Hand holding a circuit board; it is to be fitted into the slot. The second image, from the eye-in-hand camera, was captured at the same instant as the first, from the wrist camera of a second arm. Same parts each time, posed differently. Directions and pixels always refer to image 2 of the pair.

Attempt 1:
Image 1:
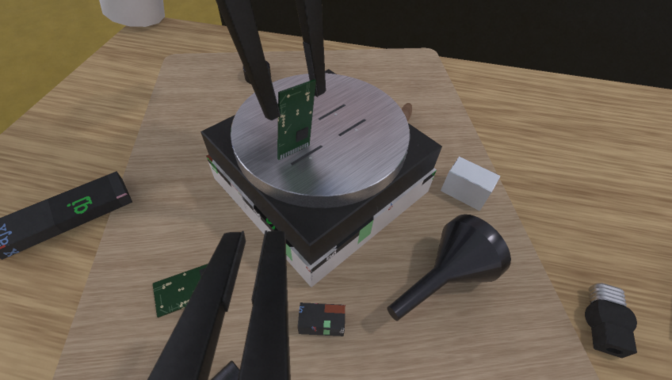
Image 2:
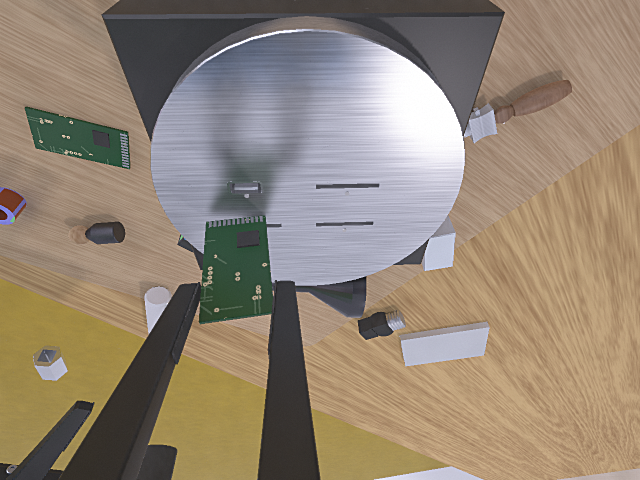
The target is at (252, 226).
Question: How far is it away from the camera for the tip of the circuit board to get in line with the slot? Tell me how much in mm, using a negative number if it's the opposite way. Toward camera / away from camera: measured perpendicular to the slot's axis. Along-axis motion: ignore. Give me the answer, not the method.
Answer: 4.4
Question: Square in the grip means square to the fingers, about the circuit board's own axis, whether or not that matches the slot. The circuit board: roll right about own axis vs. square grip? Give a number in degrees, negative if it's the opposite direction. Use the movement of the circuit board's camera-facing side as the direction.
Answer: 0

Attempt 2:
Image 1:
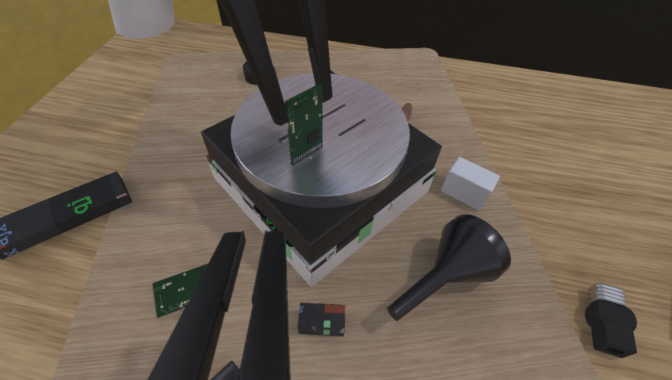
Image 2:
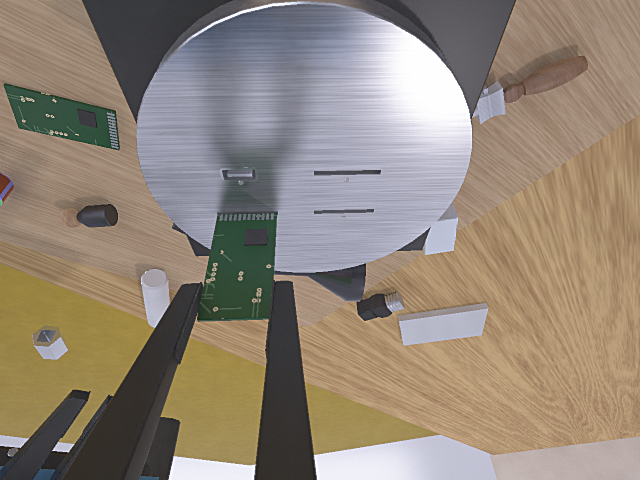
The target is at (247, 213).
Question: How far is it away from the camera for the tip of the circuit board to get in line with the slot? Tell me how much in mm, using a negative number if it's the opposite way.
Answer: 0.0
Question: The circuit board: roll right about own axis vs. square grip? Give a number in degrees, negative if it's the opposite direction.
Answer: 0

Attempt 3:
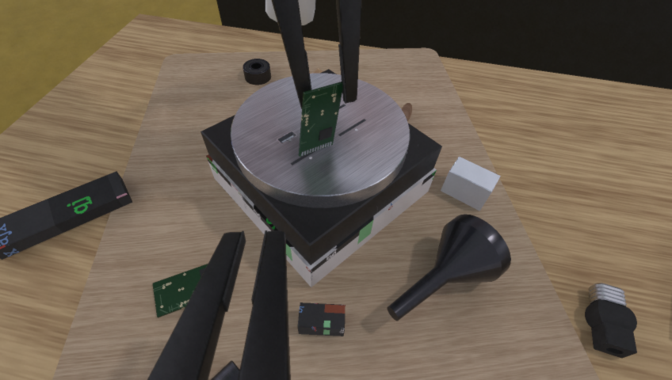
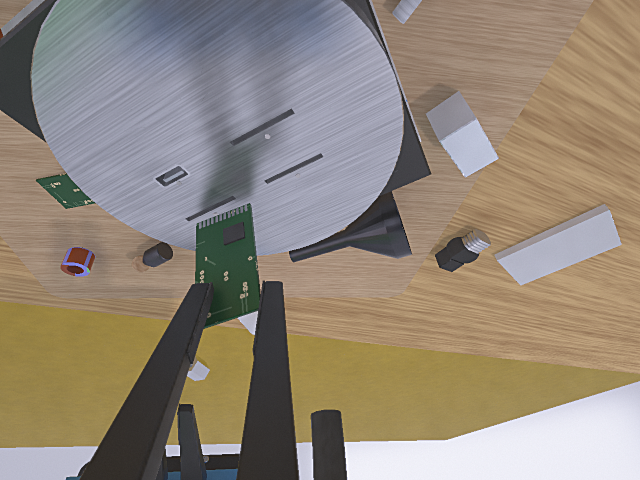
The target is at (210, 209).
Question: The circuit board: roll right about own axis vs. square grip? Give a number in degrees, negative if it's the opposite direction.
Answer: -19

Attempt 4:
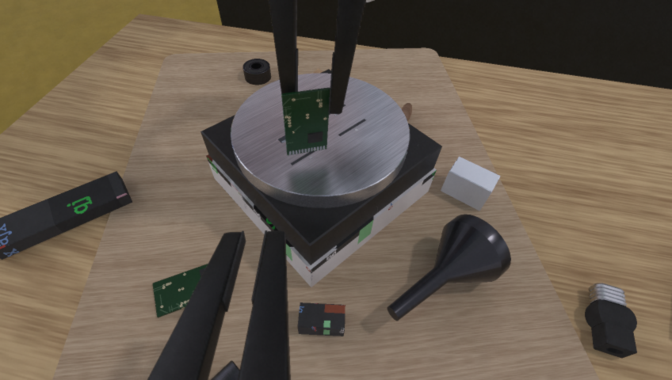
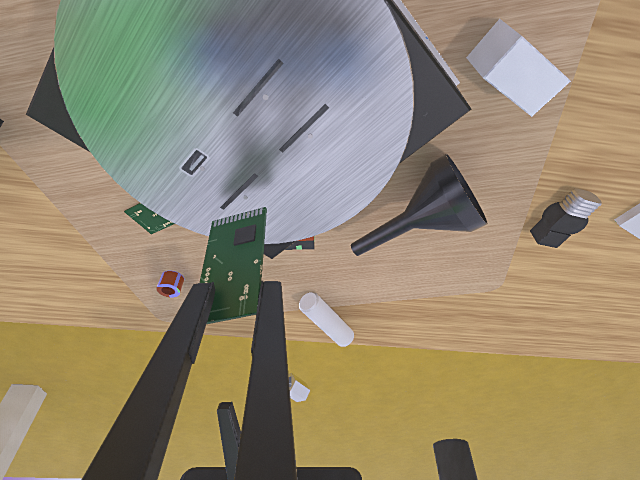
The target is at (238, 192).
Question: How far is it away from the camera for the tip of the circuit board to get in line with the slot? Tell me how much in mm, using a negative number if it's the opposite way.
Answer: -4.8
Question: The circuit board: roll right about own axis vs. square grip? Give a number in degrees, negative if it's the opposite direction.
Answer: -19
